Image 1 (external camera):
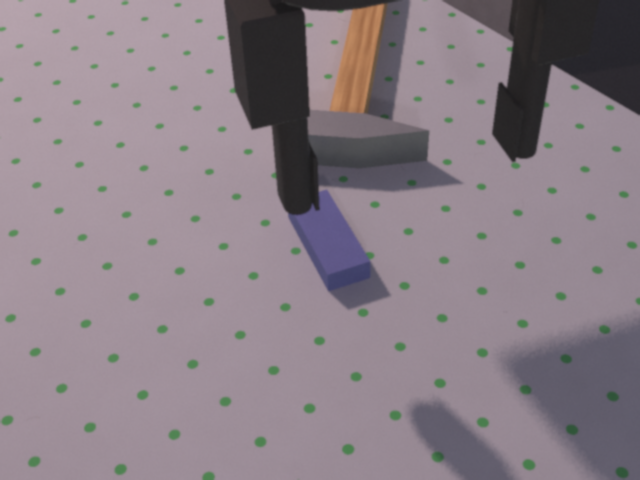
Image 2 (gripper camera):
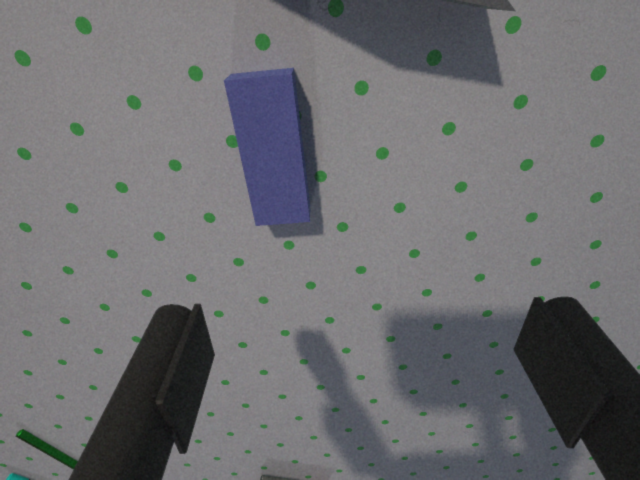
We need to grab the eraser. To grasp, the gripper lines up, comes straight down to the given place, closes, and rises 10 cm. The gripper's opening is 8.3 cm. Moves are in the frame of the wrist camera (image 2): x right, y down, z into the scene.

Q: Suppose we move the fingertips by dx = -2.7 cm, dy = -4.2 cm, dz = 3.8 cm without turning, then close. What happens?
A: It's held firmly, and lifts cleanly.

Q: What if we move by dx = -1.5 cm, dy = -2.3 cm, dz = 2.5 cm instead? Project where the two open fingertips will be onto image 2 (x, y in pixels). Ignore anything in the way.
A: (187, 243) and (436, 238)

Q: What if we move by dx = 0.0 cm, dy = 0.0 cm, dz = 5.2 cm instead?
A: (247, 298) and (451, 294)

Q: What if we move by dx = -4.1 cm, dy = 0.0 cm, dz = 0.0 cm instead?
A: (54, 329) and (365, 323)

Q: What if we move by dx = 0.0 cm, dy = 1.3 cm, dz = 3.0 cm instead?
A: (234, 346) and (474, 342)

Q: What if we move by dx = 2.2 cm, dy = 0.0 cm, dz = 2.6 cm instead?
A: (298, 311) and (547, 306)

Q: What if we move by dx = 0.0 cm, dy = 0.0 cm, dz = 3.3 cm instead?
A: (236, 307) and (470, 302)

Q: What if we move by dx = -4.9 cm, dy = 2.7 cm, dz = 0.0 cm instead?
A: (23, 429) and (334, 424)
